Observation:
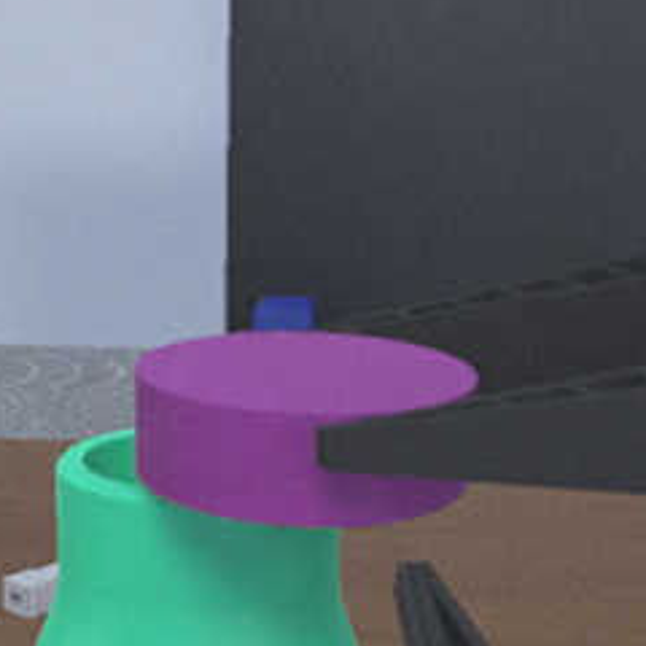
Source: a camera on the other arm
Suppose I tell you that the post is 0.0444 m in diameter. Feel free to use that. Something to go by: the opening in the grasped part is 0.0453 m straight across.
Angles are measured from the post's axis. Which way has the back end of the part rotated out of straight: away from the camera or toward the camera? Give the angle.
Toward the camera, 2°
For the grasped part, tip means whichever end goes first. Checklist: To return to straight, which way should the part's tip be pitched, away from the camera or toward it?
The tip should be pitched 2° toward the camera.
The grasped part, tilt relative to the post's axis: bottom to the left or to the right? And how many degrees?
Left, 1 deg
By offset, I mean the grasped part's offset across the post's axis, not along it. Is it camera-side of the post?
Yes.
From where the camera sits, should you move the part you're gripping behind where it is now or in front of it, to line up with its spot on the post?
Behind
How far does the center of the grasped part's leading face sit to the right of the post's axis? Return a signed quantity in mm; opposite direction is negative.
15.1
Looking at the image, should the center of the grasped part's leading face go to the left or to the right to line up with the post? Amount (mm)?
Left, 15.1 mm
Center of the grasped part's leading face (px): (299, 470)
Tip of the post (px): (198, 458)
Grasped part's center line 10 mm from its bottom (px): (301, 404)
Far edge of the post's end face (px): (203, 425)
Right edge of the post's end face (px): (335, 461)
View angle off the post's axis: 75 deg
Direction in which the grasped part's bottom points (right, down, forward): [0.00, 0.96, 0.28]
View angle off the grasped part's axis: 72 deg
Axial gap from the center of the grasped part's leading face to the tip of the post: 2.1 mm
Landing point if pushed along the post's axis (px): (298, 484)
